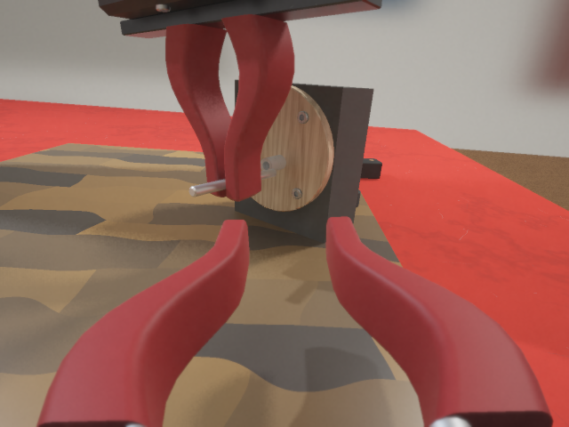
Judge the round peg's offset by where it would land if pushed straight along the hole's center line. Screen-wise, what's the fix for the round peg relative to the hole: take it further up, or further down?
Take it further up on the screen.

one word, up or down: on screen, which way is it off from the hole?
down

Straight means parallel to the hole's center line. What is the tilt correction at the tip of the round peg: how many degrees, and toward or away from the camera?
2° toward the camera

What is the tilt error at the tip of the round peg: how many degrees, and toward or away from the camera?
2° away from the camera

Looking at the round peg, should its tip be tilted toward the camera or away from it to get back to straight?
toward

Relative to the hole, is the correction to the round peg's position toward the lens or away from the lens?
Away from the lens

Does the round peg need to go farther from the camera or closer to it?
Farther from the camera, by 4 mm.

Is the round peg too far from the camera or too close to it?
Too close to the camera, by 4 mm.

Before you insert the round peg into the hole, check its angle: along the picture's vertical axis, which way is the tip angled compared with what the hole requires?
Down

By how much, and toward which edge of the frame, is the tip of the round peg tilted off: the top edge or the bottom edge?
2° toward the bottom edge

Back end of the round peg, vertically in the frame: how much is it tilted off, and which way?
2°, up
